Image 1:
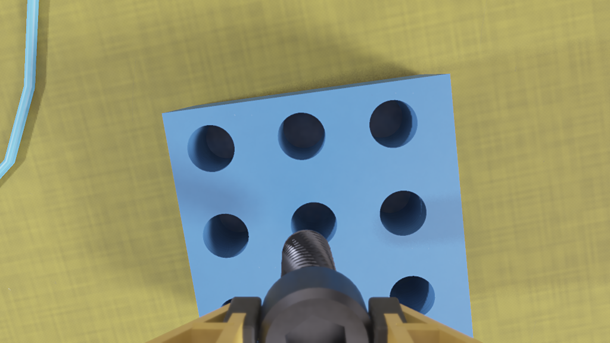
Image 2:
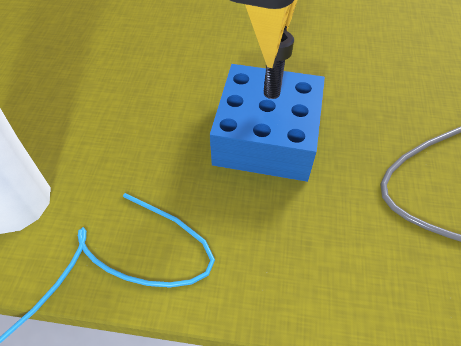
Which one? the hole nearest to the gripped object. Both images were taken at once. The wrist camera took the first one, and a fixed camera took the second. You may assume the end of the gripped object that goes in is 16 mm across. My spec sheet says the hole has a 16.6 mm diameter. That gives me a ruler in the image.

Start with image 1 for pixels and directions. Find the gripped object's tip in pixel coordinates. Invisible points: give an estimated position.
(306, 252)
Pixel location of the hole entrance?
(313, 224)
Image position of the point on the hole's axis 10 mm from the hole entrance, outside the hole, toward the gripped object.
(313, 232)
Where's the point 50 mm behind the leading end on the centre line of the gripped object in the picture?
(314, 324)
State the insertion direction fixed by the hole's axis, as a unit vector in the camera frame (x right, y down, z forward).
[0.02, -0.18, 0.98]
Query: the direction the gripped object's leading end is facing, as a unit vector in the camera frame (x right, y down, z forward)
[-0.04, -0.17, 0.98]
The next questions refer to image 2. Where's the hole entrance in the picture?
(267, 105)
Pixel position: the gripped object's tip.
(271, 93)
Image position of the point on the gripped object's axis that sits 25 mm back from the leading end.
(274, 71)
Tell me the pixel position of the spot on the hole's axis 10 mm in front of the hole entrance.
(268, 98)
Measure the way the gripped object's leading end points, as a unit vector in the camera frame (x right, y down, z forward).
[-0.02, 0.61, 0.79]
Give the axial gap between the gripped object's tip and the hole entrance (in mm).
19.3 mm
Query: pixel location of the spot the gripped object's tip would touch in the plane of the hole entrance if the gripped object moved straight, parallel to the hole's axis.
(270, 108)
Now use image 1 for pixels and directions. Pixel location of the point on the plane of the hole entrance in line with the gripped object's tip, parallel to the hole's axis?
(307, 234)
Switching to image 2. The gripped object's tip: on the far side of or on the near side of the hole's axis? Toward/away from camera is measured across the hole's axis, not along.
near side
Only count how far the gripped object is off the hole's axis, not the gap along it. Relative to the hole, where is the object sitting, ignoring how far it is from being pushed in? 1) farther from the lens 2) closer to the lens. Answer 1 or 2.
2
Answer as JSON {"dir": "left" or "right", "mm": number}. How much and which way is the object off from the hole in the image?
{"dir": "right", "mm": 3.0}
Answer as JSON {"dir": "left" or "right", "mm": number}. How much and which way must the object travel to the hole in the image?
{"dir": "left", "mm": 3.0}
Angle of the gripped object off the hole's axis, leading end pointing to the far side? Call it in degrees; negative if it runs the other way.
-3.0
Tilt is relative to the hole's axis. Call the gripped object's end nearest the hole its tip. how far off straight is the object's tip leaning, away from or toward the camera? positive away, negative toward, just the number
-3.0°
